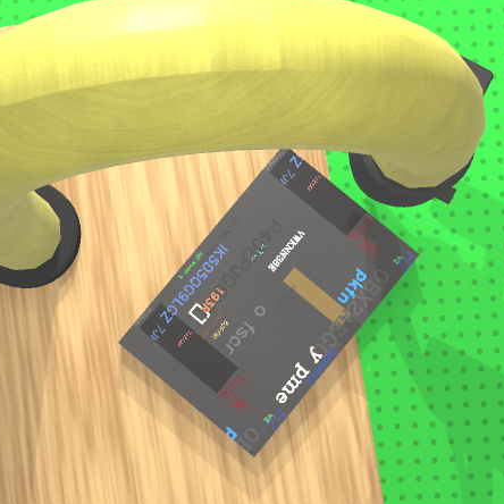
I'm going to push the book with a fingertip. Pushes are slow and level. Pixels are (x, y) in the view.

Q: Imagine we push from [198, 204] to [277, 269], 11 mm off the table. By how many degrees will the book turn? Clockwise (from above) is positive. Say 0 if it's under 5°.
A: 16
